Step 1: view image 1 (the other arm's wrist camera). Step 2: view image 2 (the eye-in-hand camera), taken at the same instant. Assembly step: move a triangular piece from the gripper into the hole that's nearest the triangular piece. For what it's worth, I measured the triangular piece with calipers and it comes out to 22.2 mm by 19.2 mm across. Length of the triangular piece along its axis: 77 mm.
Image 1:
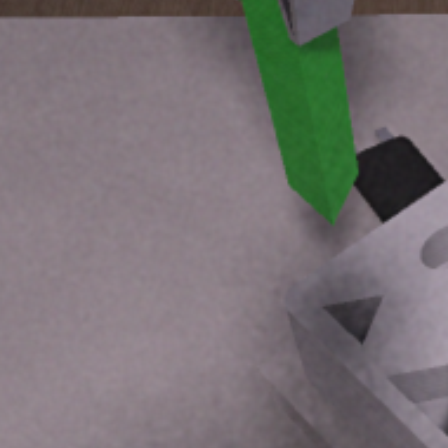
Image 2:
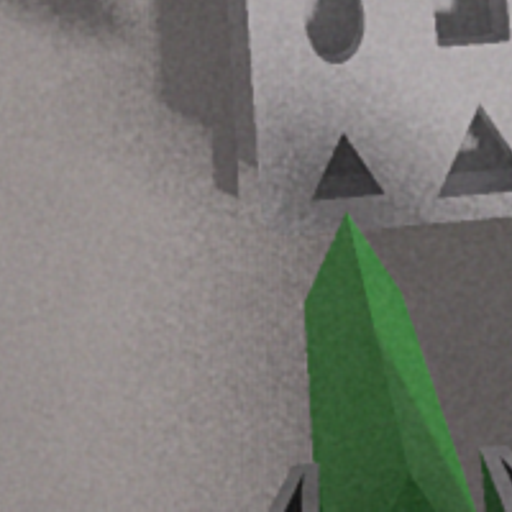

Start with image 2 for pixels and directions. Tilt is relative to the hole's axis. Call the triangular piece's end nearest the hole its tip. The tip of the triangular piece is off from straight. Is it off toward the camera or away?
toward

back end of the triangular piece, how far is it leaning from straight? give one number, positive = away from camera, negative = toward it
+2.0°

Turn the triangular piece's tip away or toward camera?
away

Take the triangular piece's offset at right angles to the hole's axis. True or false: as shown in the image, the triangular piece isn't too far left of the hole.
False

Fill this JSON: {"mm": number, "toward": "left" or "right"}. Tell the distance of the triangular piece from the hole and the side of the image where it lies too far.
{"mm": 3.1, "toward": "left"}

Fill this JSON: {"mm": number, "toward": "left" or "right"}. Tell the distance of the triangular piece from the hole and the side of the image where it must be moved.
{"mm": 3.1, "toward": "right"}

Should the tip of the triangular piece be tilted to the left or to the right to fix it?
The tip should be tilted to the right.
